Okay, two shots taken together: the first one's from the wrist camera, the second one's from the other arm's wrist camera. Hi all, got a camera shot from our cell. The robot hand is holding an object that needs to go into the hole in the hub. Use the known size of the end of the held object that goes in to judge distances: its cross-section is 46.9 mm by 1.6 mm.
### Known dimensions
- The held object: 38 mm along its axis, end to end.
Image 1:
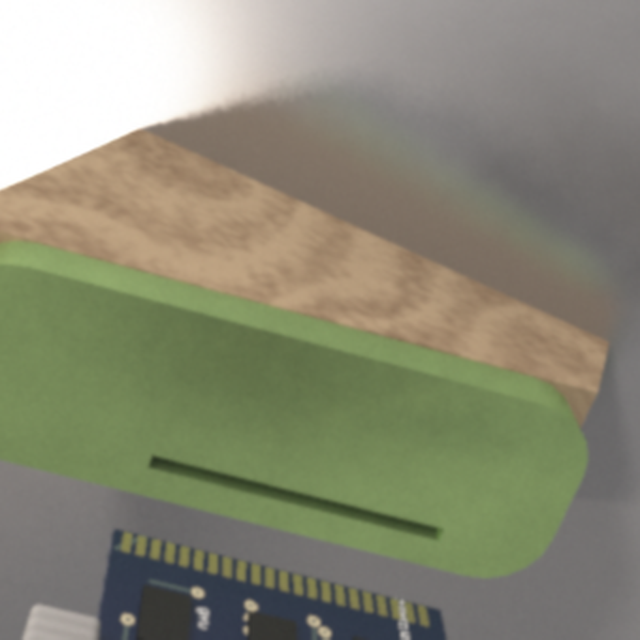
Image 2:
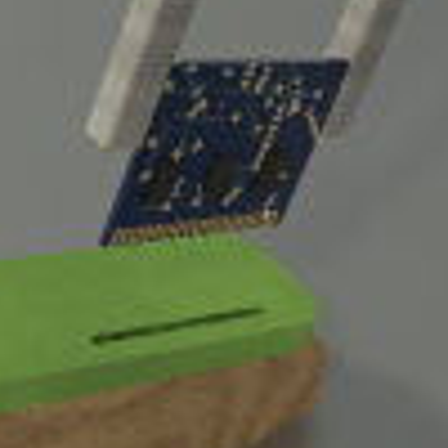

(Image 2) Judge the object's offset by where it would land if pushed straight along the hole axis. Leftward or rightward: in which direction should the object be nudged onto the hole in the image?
Rightward
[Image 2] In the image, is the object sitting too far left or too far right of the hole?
Left
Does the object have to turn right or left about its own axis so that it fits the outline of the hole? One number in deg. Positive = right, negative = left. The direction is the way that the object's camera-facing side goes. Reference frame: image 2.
0.0
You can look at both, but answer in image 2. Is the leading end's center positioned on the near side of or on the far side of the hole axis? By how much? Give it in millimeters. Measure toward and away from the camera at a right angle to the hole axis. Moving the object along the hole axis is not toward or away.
2.0 mm to the near side
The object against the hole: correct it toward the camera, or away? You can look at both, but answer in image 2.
away
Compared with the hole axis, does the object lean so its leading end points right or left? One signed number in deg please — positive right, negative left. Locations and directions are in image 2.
0.1
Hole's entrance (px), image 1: [297, 498]
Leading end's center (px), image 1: [277, 572]
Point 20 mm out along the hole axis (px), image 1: [303, 593]
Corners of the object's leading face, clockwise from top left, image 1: [117, 528], [437, 607], [433, 616], [114, 537]
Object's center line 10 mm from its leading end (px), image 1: [279, 628]
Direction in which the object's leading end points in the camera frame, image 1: [0.01, -0.34, 0.94]
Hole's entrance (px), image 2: [183, 324]
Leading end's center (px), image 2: [193, 234]
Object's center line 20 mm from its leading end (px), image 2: [230, 145]
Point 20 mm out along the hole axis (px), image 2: [219, 242]
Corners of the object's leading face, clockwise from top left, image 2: [99, 243], [273, 221], [278, 225], [104, 248]
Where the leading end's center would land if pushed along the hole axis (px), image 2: [158, 319]
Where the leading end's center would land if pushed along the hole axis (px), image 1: [274, 477]
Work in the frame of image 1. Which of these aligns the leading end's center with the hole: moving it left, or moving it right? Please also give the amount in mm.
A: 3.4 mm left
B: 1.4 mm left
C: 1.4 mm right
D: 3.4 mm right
D
